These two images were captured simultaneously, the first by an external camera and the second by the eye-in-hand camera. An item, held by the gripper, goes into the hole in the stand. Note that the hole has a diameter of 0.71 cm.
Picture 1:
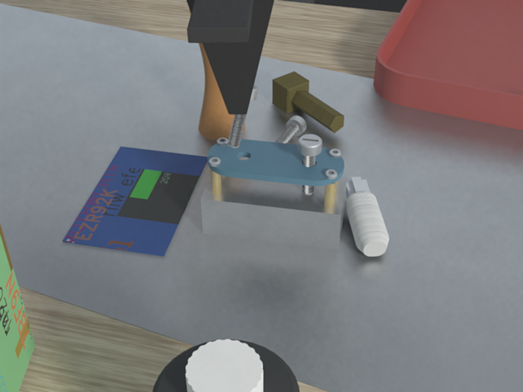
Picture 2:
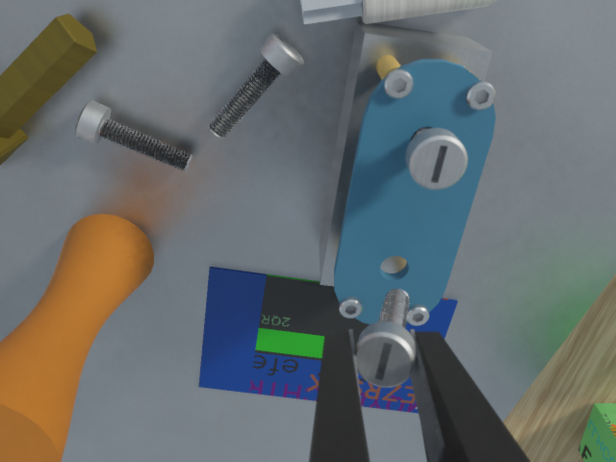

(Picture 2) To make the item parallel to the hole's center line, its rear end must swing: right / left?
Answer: right
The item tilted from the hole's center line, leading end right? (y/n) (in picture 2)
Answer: yes
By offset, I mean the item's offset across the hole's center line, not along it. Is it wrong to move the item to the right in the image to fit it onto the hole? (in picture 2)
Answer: No
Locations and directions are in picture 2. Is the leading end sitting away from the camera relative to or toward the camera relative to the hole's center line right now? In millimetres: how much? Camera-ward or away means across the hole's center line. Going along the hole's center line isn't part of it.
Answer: away, 5 mm
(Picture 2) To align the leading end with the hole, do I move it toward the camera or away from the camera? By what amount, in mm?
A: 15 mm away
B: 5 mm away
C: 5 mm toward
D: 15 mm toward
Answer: C
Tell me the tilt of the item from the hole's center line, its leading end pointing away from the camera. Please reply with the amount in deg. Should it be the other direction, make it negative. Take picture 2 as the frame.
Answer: 16
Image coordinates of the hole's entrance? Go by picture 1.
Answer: [243, 155]
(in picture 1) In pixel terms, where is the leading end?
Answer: [233, 145]
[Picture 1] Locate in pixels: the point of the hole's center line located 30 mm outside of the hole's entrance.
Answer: [242, 103]
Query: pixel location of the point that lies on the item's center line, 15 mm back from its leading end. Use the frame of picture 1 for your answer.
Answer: [239, 117]
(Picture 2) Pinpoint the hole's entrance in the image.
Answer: [394, 268]
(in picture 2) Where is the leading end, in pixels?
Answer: [397, 299]
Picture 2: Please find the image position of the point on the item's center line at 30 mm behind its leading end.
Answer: [384, 358]
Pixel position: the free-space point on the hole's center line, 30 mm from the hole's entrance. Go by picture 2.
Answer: [415, 349]
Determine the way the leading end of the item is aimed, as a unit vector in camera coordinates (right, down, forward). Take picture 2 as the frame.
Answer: [0.24, -0.25, 0.94]
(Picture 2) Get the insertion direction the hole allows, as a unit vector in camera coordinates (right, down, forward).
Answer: [0.00, -0.47, 0.88]
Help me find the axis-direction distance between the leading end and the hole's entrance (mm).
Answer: 6 mm
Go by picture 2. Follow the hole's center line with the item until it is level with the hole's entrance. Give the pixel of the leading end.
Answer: [393, 285]
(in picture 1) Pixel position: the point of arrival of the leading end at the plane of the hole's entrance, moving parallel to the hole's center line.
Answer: [233, 155]
